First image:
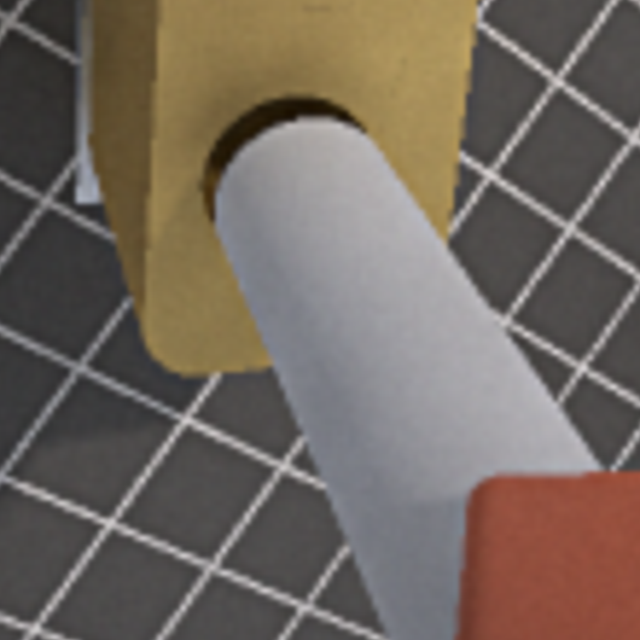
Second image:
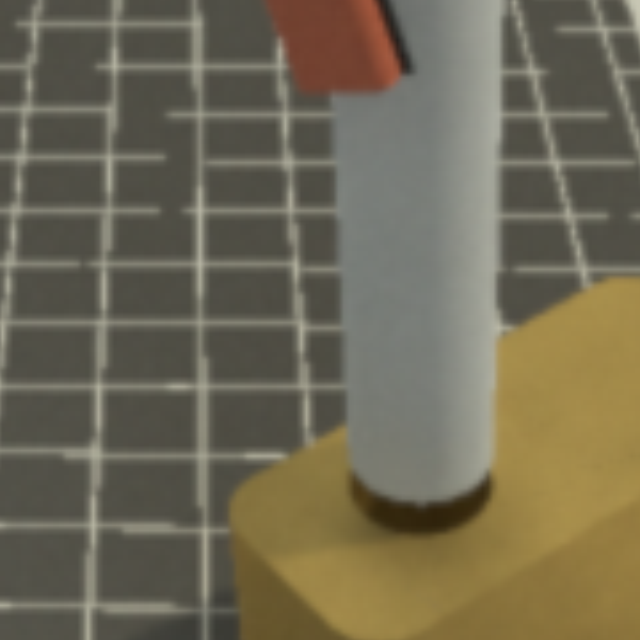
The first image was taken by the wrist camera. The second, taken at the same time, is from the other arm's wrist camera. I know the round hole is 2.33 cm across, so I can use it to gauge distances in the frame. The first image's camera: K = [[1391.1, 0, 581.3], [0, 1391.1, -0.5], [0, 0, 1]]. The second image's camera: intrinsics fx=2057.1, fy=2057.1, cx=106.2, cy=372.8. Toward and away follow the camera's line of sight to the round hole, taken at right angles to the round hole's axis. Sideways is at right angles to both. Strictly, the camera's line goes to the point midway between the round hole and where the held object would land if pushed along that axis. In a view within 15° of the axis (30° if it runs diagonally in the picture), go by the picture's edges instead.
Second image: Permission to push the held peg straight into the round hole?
Yes. It's lined up and straight, so slide it straight in.
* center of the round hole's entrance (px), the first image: (290, 175)
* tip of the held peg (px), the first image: (304, 199)
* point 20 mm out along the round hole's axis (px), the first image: (330, 247)
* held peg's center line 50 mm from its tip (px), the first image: (431, 429)
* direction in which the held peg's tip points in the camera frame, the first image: [-0.42, -0.34, 0.84]
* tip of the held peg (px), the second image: (420, 450)
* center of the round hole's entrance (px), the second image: (420, 482)
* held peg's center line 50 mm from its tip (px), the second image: (417, 206)
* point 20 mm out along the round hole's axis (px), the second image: (419, 393)
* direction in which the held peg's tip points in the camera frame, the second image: [0.11, 0.73, 0.68]
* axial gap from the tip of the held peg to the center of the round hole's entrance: 7.4 mm
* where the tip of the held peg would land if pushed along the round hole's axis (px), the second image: (420, 482)
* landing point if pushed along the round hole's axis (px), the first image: (289, 175)
